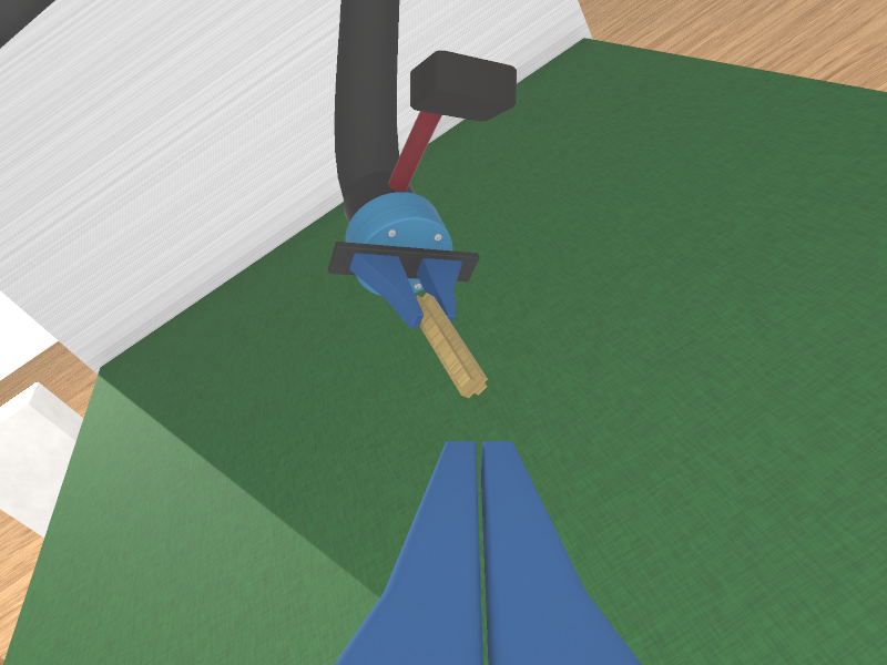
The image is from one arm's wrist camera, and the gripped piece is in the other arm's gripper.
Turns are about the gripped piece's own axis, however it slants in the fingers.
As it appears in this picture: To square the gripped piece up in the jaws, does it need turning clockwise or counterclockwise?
Counterclockwise
